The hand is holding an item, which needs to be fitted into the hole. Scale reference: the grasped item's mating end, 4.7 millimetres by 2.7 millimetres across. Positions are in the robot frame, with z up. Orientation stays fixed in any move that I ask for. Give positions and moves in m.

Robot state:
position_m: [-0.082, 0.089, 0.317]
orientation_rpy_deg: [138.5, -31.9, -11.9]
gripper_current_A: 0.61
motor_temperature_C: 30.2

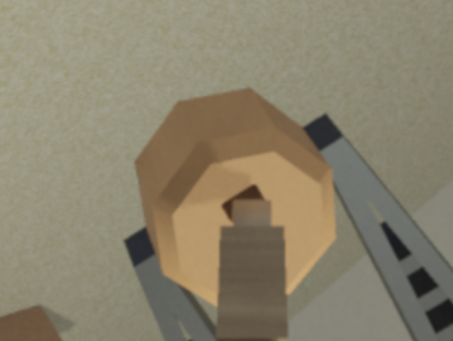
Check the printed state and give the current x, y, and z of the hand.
[-0.082, 0.089, 0.317]
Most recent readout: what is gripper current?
0.61 A
